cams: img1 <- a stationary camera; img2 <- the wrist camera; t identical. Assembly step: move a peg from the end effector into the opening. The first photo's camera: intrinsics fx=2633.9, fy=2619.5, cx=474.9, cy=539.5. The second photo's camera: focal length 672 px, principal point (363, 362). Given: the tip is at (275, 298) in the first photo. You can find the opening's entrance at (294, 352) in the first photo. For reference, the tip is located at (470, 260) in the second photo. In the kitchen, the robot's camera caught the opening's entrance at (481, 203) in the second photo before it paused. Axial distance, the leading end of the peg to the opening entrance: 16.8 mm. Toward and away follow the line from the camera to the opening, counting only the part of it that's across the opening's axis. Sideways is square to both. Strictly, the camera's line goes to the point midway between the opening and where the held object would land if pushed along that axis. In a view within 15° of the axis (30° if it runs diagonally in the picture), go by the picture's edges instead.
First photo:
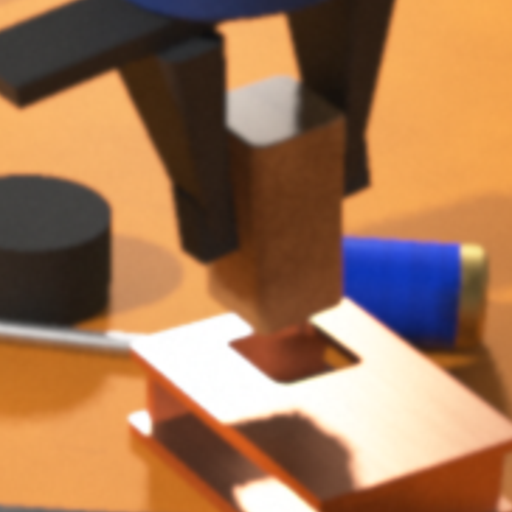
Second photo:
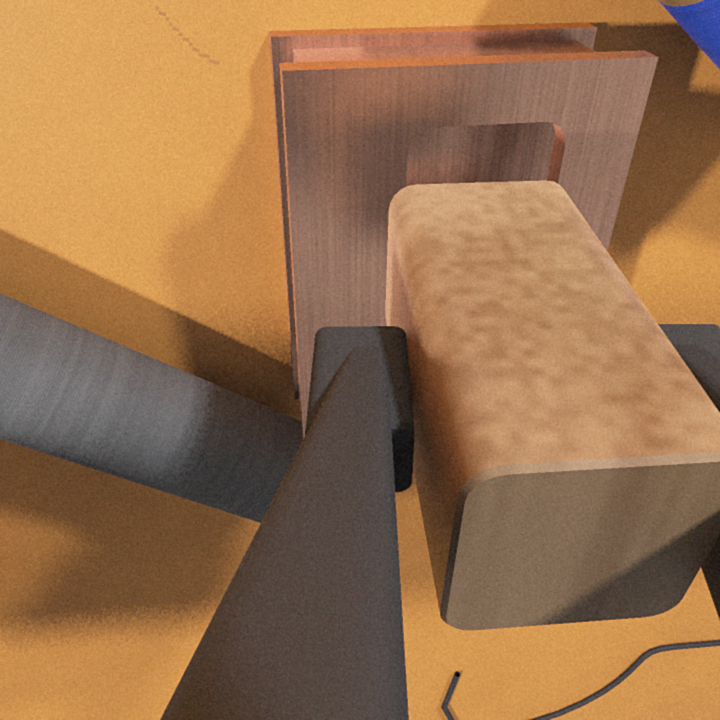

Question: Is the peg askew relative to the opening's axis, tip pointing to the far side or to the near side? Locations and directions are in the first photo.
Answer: Far side
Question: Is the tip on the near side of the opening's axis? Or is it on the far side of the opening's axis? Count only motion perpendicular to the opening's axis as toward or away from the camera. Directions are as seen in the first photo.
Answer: Near side
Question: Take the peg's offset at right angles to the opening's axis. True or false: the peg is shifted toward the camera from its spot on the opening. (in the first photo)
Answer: True
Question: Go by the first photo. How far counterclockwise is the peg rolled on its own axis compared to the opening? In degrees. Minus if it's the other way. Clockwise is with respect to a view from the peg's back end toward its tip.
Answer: 0.7
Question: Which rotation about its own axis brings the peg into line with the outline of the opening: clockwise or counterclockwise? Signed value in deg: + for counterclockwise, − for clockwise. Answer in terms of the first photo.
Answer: -0.7
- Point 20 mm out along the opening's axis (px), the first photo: (299, 277)
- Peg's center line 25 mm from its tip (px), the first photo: (273, 206)
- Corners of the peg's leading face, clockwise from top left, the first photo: (204, 291), (287, 259), (346, 305), (261, 338)
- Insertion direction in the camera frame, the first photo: [-0.09, 0.83, 0.56]
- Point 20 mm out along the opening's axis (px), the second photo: (525, 262)
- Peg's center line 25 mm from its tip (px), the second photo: (514, 371)
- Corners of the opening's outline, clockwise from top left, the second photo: (408, 128), (570, 120), (541, 266), (400, 277)
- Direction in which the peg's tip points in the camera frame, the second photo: [-0.08, -0.64, 0.76]
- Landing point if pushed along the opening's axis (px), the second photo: (439, 210)
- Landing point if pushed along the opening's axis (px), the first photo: (271, 360)
